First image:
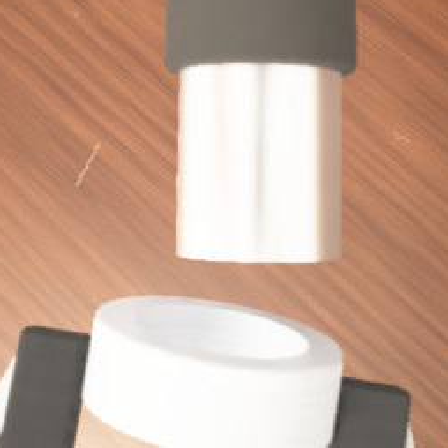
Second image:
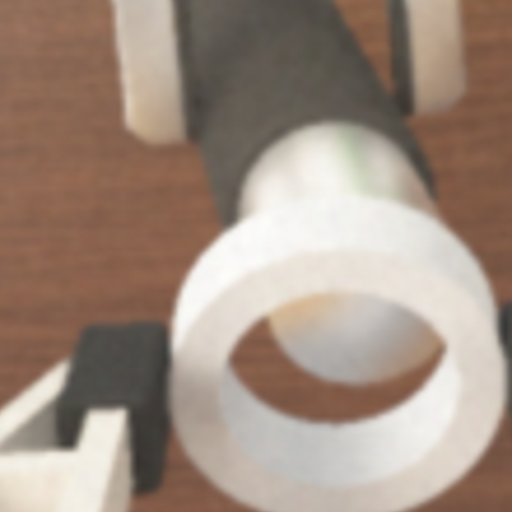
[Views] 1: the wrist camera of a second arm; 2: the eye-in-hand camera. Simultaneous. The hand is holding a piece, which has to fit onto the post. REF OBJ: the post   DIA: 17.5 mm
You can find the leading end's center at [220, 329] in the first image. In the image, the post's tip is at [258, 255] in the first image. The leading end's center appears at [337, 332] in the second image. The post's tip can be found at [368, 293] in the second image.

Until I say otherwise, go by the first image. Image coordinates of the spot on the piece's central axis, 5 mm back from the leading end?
[212, 377]
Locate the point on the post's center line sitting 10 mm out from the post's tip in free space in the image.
[257, 353]
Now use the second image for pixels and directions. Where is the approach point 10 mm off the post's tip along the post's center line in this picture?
[390, 344]
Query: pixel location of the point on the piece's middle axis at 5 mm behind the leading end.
[338, 367]
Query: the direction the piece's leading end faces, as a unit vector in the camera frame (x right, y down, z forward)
[-0.15, -0.48, 0.87]
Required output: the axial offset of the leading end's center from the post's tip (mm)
8
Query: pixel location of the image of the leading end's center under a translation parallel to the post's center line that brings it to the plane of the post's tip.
[322, 294]
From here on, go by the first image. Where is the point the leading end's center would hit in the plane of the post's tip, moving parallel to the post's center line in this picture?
[221, 255]
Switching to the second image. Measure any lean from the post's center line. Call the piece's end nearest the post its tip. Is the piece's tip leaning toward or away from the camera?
It's leaning toward the camera.
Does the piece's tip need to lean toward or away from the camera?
It needs to lean away from the camera.
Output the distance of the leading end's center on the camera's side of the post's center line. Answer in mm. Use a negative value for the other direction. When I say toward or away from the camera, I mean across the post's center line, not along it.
+2
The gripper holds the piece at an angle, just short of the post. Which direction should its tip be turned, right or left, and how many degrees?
Left, 10 degrees
